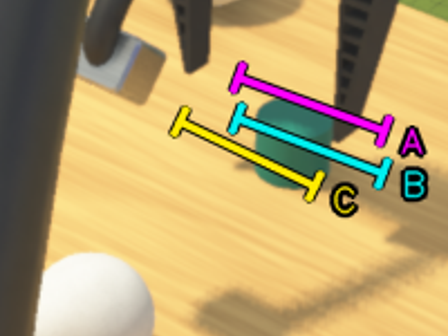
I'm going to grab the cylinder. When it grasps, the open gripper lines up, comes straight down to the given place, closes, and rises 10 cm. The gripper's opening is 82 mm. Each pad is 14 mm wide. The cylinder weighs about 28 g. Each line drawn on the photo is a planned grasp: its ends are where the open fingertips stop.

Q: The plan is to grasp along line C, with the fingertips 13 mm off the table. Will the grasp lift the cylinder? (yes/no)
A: no
